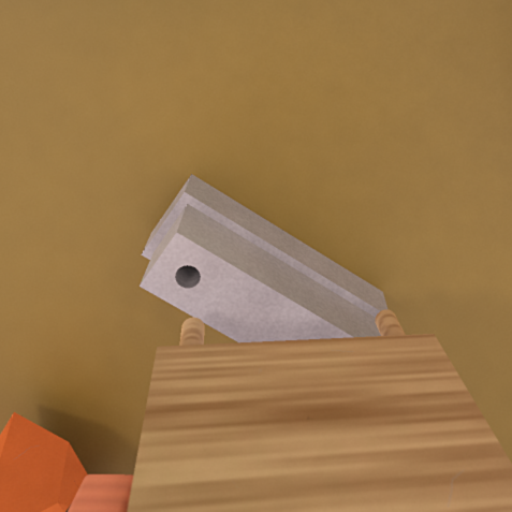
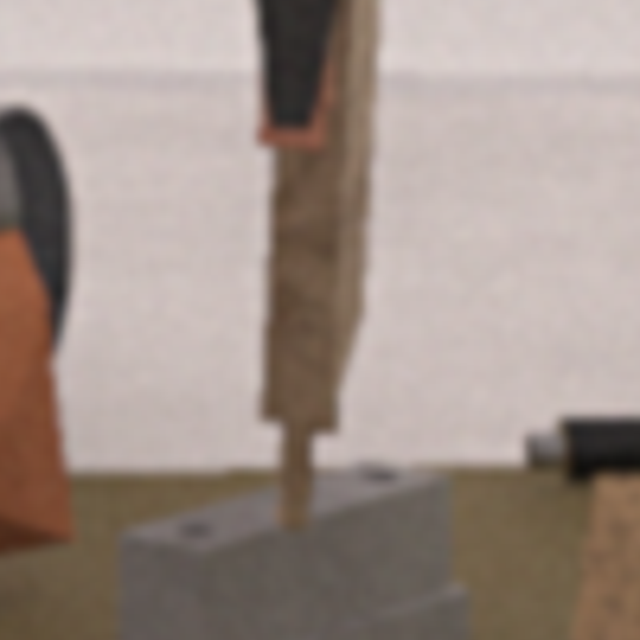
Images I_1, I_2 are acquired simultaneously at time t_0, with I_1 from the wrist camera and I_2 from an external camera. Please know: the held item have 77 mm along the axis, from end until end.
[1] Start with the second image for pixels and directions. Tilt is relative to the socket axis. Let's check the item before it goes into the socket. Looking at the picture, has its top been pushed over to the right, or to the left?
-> Right

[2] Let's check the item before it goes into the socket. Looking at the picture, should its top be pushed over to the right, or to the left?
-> Left

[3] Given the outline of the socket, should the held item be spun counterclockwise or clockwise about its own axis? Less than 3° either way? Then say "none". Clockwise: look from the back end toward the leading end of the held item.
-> clockwise

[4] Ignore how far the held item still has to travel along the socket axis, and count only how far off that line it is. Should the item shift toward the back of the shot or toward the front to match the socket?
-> Toward the back

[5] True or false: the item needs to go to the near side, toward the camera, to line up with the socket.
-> False

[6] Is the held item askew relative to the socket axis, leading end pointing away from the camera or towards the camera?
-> away

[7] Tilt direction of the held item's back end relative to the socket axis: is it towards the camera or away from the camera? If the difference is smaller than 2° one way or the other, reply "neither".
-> towards

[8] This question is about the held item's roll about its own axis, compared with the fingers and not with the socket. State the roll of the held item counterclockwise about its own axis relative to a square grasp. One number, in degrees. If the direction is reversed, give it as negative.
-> -1

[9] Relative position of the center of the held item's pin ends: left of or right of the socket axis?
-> right
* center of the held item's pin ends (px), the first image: (291, 322)
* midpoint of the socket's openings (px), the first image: (267, 323)
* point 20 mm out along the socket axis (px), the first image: (265, 379)
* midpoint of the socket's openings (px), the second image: (289, 503)
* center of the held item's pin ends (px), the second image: (307, 478)
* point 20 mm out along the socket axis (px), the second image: (289, 355)
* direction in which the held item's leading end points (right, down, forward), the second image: [-0.06, 0.90, 0.43]
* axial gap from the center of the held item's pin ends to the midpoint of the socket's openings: 4.6 mm
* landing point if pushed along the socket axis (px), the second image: (307, 512)
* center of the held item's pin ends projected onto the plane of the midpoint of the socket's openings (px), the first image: (291, 310)
